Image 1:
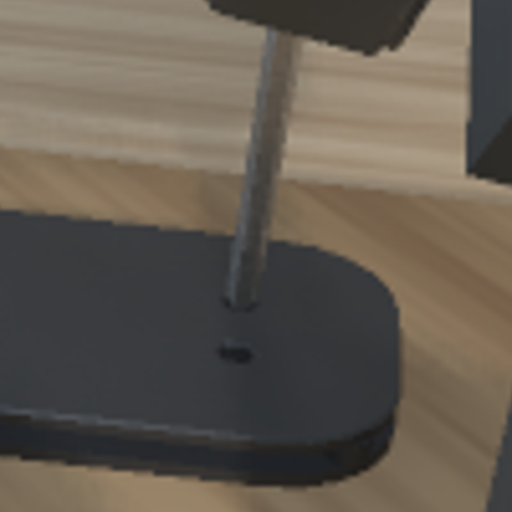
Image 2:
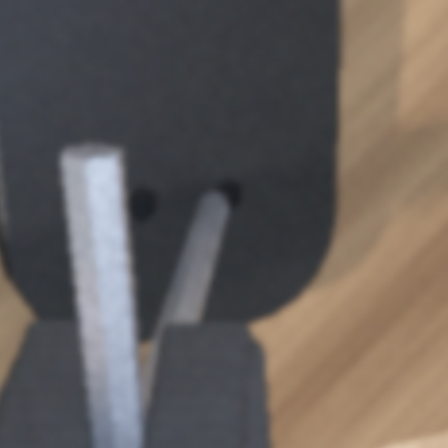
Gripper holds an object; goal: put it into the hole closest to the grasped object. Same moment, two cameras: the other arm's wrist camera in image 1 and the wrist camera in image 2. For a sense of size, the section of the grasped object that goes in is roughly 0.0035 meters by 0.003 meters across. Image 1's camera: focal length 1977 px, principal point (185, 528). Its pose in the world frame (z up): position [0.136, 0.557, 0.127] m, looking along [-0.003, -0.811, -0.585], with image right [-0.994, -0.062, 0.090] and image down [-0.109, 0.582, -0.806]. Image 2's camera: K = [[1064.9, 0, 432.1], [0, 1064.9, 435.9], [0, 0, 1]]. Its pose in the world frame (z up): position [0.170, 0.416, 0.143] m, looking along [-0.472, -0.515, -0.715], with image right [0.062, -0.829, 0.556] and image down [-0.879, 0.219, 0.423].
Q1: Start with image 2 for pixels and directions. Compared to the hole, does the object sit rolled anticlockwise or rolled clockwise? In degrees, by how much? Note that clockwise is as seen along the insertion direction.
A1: Hard to tell from this view: probably between 4° clockwise and 31° anticlockwise. I'd look again from closer, or from another side.
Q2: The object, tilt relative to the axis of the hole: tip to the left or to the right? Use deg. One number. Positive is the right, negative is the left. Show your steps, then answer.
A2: Tip at (214, 204)
30 mm back along its center line: (188, 293)
If it were straight, that would be at (332, 280)
The difference has a component of 131.5 px to the left
At about 9.14 px/mm, that's 131.5 / 9.14 = 14.4 mm
Its rear end leans asin(14.4 / 30) = 29° that way, so its tip points to the right
Answer: 29
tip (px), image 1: (241, 296)
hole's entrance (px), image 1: (240, 301)
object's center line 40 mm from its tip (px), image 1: (280, 66)
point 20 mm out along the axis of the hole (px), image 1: (260, 137)
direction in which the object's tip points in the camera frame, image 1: [-0.06, 0.43, 0.90]
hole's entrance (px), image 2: (228, 196)
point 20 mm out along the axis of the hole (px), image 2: (302, 243)
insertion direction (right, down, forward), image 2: [-0.56, -0.42, 0.72]
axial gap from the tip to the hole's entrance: 2.2 mm
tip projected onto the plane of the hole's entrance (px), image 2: (207, 199)
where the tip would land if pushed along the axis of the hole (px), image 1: (239, 313)
